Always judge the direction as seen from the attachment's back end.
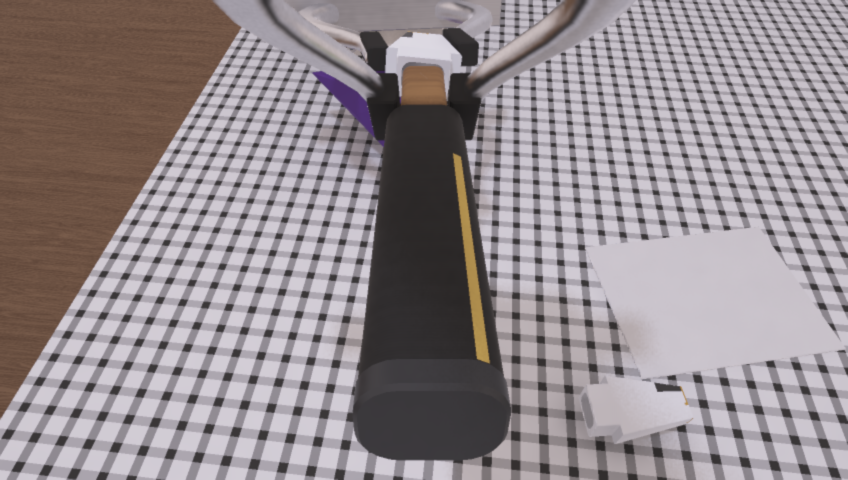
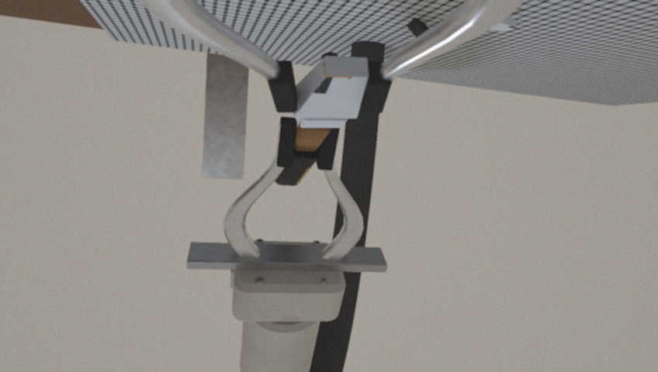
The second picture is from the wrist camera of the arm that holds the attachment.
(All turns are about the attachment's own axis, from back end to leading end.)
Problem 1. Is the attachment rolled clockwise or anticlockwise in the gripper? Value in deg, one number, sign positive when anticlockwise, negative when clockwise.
4
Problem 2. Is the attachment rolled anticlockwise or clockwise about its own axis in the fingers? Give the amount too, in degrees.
Anticlockwise, 4 degrees
